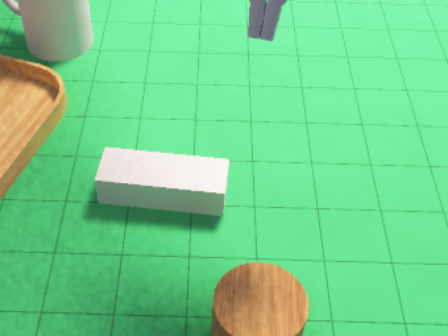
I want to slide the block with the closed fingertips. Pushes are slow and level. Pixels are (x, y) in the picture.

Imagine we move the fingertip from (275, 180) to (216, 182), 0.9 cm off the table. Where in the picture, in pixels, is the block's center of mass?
(163, 181)

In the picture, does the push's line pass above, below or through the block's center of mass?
Through it

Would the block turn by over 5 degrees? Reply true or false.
false
